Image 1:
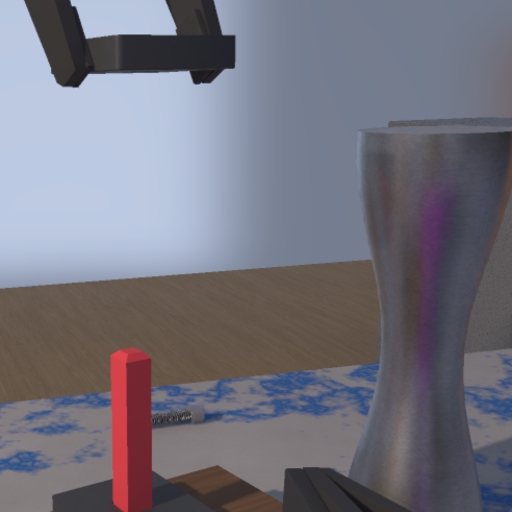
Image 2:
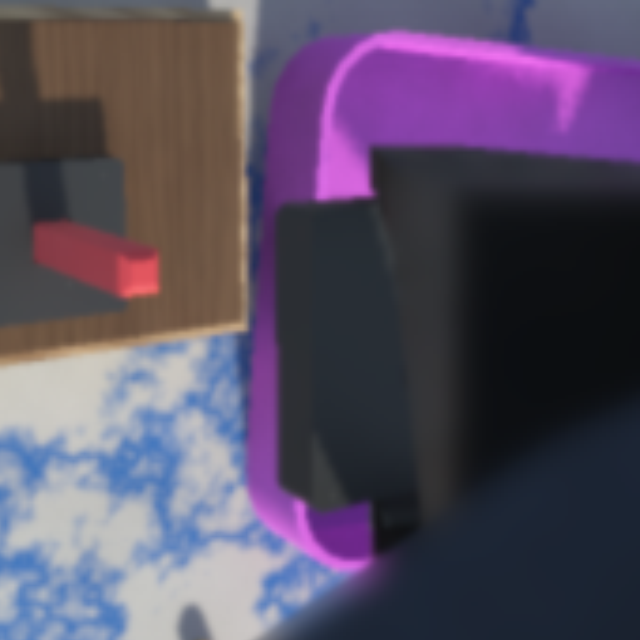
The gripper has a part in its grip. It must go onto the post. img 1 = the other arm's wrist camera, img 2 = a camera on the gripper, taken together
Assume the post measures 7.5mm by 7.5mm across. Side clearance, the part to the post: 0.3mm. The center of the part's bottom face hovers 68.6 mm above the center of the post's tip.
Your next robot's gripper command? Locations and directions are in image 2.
Shift the part 3.4 mm toward the bottom of the picture and 1.6 mm away from the viewer. Then guide it straight on.
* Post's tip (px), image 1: (130,350)
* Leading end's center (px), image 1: (140,71)
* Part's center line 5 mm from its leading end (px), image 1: (140,50)
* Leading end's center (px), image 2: (393,331)
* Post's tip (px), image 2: (142,273)
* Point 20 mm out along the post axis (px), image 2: (198,293)
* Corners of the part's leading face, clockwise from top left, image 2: (273,203), (501,183), (496,442), (275,493)
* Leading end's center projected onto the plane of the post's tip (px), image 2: (141,251)
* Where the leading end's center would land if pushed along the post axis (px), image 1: (142,348)

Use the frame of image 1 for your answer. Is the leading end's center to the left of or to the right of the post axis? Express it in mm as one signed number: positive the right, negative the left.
3.1

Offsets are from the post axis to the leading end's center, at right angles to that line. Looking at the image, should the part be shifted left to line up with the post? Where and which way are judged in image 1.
Yes
